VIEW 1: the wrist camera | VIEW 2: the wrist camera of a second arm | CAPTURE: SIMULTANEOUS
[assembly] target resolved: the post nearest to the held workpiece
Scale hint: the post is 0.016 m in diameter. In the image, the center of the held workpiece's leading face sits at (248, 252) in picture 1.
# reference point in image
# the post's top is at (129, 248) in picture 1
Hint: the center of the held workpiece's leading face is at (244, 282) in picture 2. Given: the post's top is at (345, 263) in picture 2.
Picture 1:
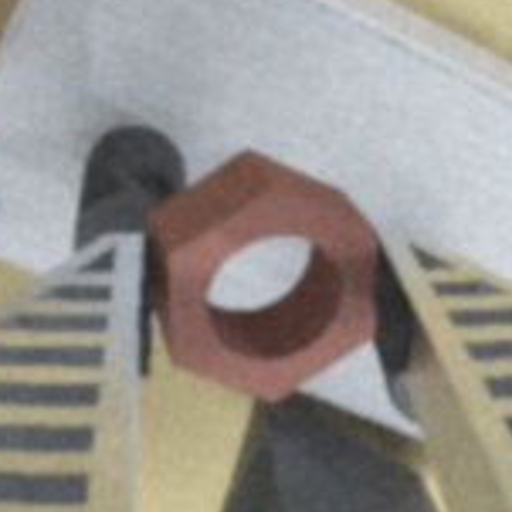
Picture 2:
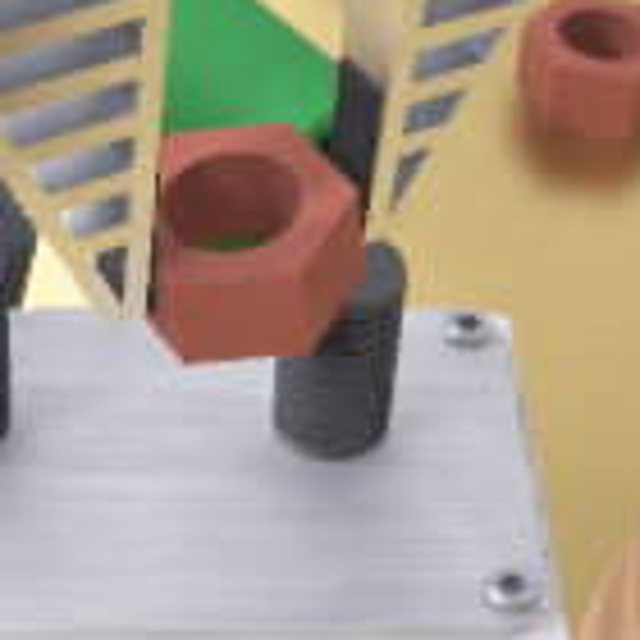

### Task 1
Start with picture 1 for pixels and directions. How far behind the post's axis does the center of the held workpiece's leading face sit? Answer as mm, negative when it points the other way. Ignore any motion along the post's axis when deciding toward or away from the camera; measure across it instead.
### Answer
-0.6

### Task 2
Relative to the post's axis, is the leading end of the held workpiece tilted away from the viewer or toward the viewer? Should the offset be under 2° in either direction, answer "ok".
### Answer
ok

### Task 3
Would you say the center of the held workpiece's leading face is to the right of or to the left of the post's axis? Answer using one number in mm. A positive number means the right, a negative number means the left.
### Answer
15.5

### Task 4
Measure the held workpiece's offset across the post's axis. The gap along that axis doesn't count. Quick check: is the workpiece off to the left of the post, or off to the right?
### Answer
It's off to the right.
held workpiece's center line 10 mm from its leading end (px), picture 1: (267, 286)
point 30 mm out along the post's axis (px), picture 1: (121, 367)
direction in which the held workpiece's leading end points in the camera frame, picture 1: [-0.18, -0.29, 0.94]
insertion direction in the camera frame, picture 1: [0.00, -0.30, 0.95]
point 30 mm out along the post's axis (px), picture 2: (363, 64)
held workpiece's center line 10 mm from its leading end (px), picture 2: (234, 223)
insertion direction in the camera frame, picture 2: [0.03, 0.70, 0.72]
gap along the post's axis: 3.7 mm
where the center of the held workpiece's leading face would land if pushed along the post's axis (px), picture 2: (242, 305)
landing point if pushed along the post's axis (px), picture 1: (246, 240)

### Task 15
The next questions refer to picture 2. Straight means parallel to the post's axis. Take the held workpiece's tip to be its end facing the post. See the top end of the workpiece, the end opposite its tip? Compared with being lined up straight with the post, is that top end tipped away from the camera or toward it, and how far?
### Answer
Toward the camera, 6 degrees.
